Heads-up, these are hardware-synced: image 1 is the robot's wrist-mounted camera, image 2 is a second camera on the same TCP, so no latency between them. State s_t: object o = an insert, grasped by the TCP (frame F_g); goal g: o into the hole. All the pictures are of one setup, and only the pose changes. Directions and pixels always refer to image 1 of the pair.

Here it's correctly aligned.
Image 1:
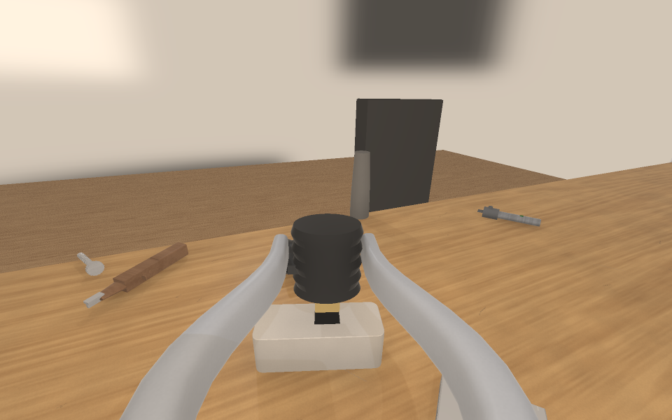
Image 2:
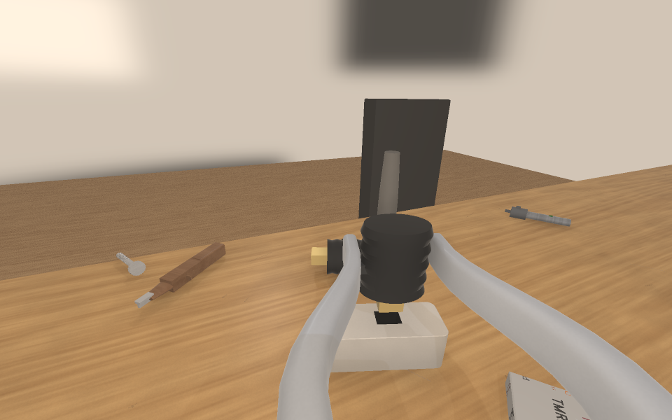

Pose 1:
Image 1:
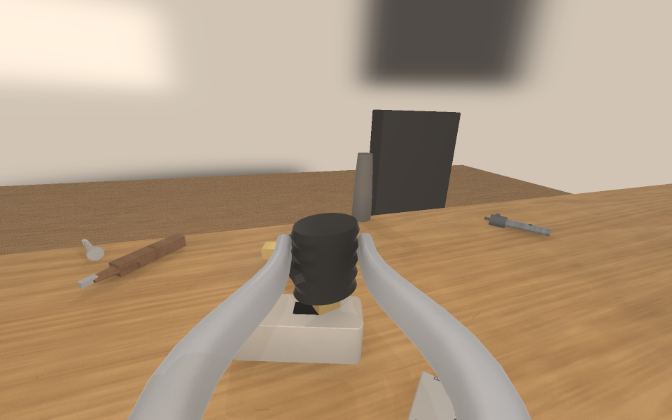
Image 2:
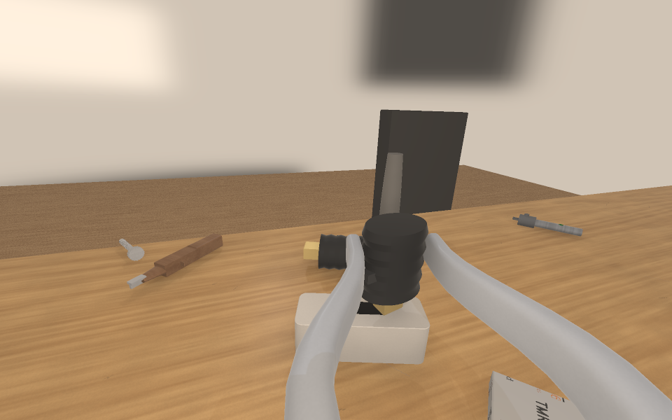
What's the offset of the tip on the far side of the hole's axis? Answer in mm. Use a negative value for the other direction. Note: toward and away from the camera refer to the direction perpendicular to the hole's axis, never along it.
0.5
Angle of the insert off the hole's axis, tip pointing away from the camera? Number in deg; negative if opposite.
2
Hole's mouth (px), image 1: (306, 308)
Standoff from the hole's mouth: 0.5 mm

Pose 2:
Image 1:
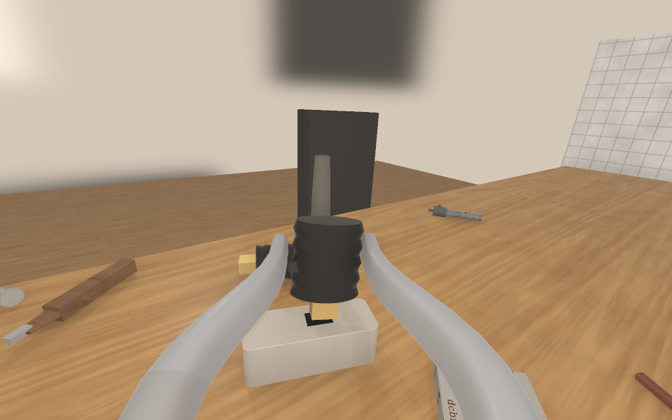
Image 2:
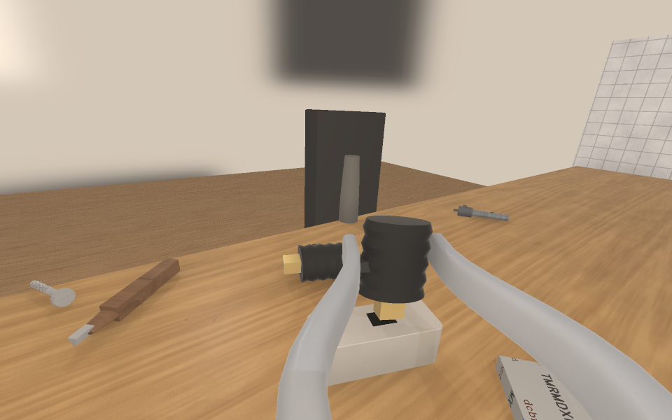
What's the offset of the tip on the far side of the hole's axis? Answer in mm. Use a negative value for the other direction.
-4.4
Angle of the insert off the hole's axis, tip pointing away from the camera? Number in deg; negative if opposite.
-11
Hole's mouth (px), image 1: (318, 317)
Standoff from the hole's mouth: 5.6 mm

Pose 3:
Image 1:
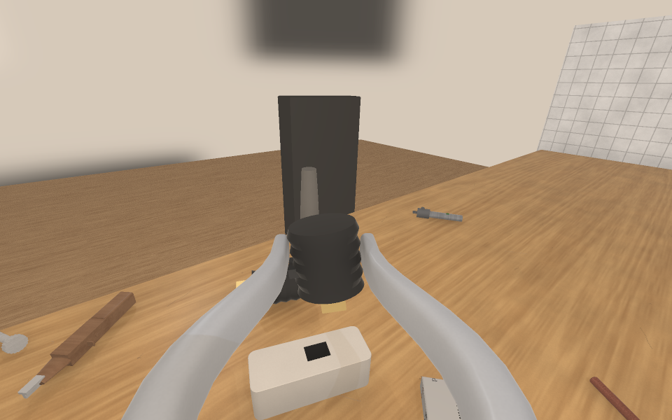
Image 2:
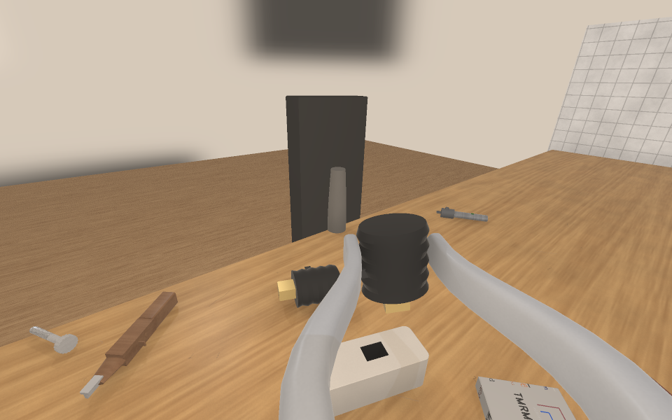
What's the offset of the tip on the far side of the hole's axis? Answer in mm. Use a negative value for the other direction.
0.5
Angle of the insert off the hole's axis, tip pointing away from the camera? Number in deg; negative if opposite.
-2
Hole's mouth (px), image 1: (317, 351)
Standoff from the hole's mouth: 35.0 mm

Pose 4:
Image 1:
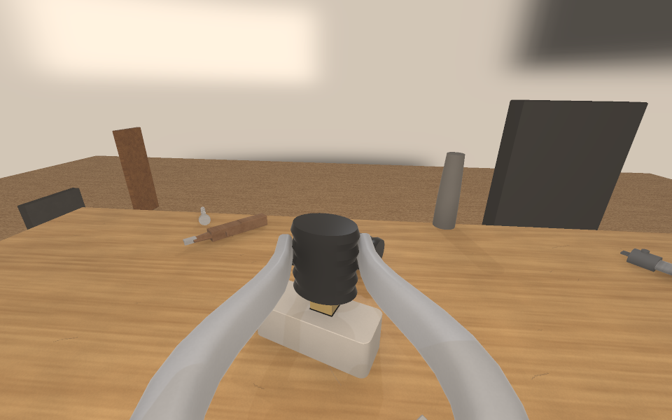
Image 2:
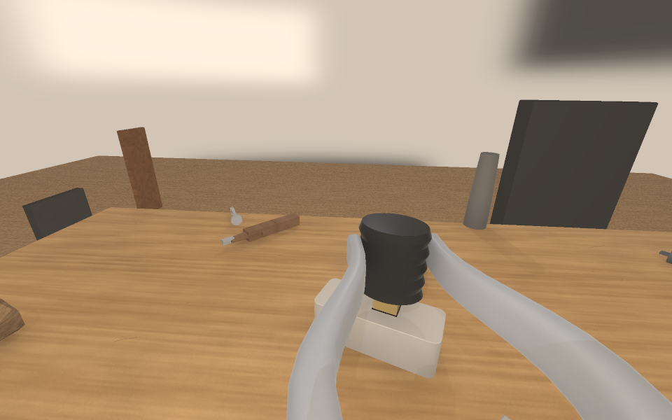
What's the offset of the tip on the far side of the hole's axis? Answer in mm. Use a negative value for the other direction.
0.1
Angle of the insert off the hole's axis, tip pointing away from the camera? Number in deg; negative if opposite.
0
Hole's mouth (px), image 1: (324, 307)
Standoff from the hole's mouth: 0.2 mm
